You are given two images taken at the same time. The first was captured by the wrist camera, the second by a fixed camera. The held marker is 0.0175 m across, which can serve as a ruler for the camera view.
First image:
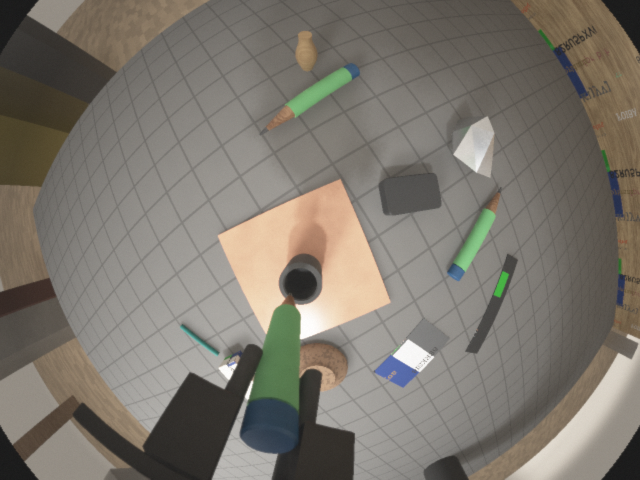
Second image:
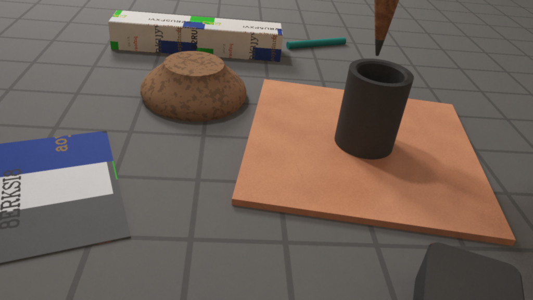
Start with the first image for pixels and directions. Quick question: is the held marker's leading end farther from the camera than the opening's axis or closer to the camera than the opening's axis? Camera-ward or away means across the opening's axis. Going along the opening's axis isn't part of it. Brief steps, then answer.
The first image: leading end at (290, 293), opening at (300, 284)
The second image: leading end at (377, 55), opening at (381, 71)
Let g be the gap along the axis, d the offset away from the first image's camera, and s the offset to the right in the first image
s ≈ -4.7 mm
In the first image it looks 8.9 mm out along the axis: 0.29 g + 0.96 d + 0.04 s = 8.9
In the second image it looks 8.0 mm out along the axis: 0.92 g + 0.2 d - 0.33 s = 8.0
Solving: g = 5.3 mm, d = 7.9 mm
So: farther
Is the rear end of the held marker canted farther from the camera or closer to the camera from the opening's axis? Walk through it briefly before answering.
If it were straight, the held marker would be seen about 20° from end-on
It's seen about 22° from end-on
Its rear end leans 22 - 20 = 2° farther from the camera, so its leading end points closer to the camera
So: farther
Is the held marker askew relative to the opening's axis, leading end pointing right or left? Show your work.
Leading end at (290, 293)
50 mm back along its center line: (285, 327)
If it were straight, that would be at (279, 322)
The difference has a component of 6.3 px right
At about 1.83 px/mm, that's 6.3 / 1.83 = 3.4 mm
Its rear end leans asin(3.4 / 50) = 4° that way, so its leading end points left
So: left
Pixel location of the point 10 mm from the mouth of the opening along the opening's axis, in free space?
(299, 288)
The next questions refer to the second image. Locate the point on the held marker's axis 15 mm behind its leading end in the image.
(381, 28)
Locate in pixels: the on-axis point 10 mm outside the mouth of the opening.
(385, 53)
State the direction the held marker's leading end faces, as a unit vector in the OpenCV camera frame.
[-0.02, 0.81, 0.58]
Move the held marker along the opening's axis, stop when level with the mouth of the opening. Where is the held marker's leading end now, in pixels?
(374, 64)
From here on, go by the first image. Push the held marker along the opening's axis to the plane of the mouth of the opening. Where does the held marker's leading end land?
(291, 291)
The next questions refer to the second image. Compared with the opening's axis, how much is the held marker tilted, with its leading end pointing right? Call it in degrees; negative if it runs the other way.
4
